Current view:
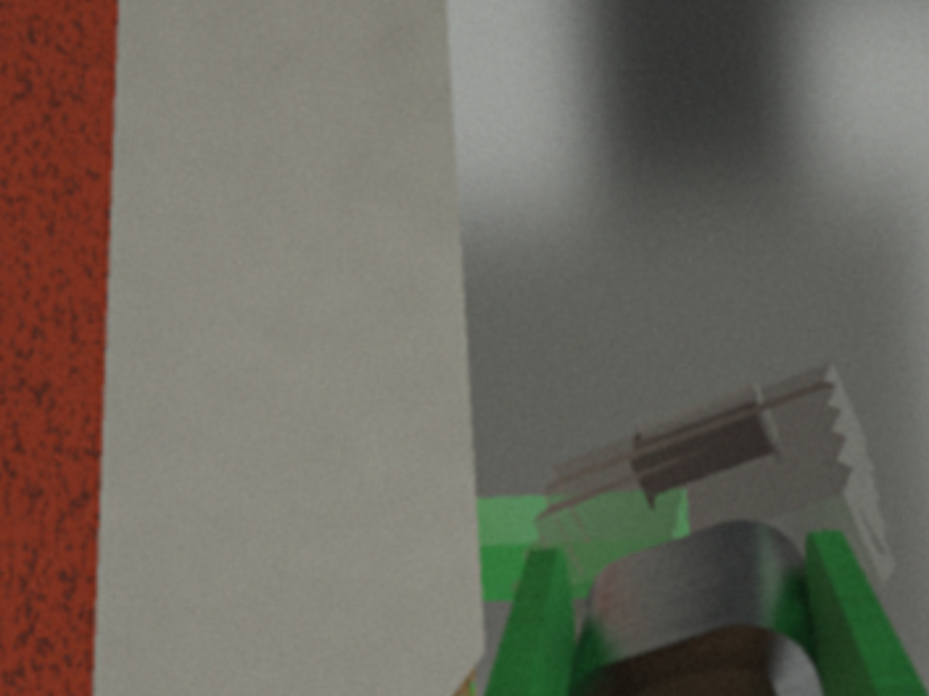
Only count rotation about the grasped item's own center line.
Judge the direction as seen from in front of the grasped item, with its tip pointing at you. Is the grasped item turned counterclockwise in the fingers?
no
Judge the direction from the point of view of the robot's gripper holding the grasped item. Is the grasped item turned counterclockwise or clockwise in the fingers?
counterclockwise
